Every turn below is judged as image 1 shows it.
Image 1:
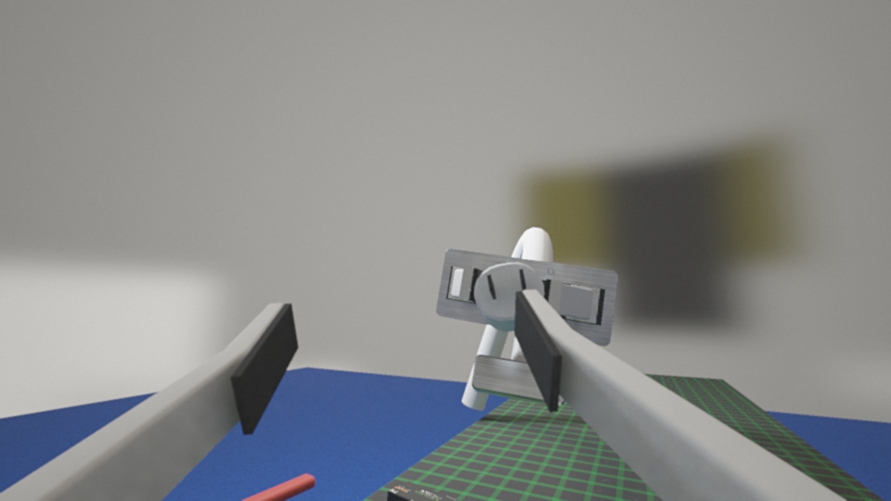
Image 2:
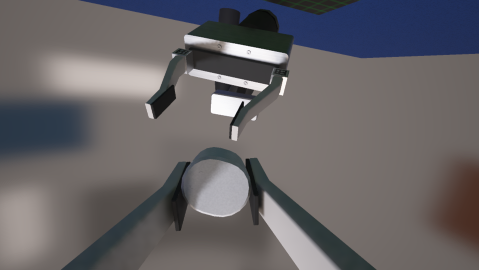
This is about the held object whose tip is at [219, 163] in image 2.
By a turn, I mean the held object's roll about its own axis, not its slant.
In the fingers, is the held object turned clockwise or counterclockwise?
Counterclockwise
